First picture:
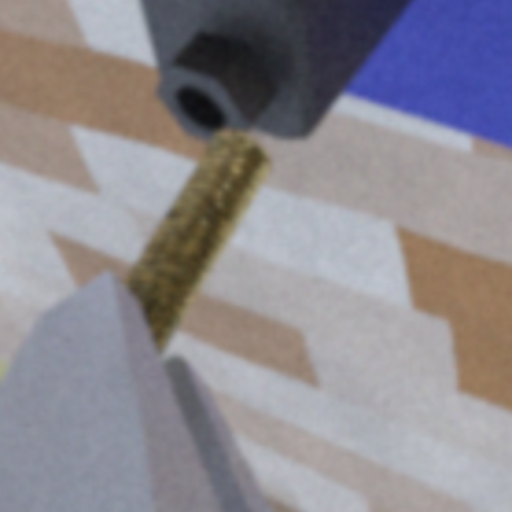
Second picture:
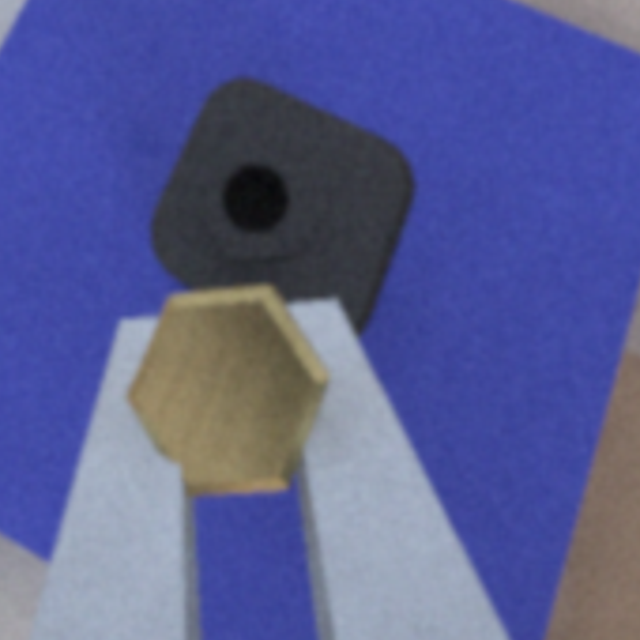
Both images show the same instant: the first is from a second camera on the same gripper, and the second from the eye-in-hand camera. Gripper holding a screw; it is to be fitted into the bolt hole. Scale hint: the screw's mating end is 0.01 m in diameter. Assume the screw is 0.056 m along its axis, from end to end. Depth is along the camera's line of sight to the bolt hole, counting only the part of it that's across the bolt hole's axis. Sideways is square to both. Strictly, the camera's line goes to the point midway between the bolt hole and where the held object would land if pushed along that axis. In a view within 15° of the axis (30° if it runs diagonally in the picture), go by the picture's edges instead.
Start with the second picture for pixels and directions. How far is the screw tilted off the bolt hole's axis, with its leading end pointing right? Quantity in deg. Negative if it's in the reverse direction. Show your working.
Leading end at [267, 346]
50 mm back along its center line: [232, 383]
If it were straight, that would be at [285, 353]
The difference has a component of 53.6 px left
At about 10.95 px/mm, that's 53.6 / 10.95 = 4.9 mm
Its rear end leans asin(4.9 / 50) = 6° that way, so its leading end points right
Final answer: 6
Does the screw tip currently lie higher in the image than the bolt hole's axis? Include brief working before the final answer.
Leading end at [267, 346], bolt hole at [255, 198]
Gap along the axis ≈ 11.8 mm
Pushed straight in, it lands at [265, 344]
Its miss has a component of 146.8 px down in the image
Scale that way ≈ 7.35 px/mm
Offset = 146.8 / 7.35 = 20.0 mm
Final answer: no
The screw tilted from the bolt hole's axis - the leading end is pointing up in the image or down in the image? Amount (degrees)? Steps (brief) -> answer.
Leading end at [267, 346]
50 mm back along its center line: [232, 383]
If it were straight, that would be at [285, 353]
The difference has a component of 29.8 px down in the image
At about 12.32 px/mm, that's 29.8 / 12.32 = 2.4 mm
Its rear end leans asin(2.4 / 50) = 3° that way, so its leading end points up in the image
Final answer: up, 3 deg
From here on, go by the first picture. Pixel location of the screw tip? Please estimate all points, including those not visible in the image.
[244, 151]
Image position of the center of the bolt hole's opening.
[200, 109]
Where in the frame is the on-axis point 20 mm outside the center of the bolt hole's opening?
[131, 190]
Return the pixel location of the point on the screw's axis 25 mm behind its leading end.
[162, 285]
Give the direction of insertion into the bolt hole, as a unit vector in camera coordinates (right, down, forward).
[0.55, -0.67, 0.50]
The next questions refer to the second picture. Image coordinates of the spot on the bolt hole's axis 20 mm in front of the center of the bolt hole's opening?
[258, 181]
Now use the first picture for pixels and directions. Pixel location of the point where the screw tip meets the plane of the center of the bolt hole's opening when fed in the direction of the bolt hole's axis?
[285, 99]
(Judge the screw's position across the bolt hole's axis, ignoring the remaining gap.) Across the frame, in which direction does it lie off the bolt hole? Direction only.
right
